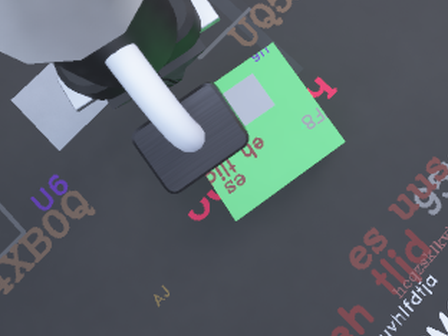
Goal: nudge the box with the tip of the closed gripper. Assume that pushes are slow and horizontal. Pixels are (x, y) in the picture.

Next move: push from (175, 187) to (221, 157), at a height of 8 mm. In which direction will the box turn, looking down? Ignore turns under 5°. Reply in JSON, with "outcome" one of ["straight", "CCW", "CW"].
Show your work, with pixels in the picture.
In the picture, it goes mostly right.
The center of mass is at (256, 131).
The push's line passes through the center of mass.
Pushing right, through the center of mass, slides it with almost no turn.
Answer: {"outcome": "straight"}
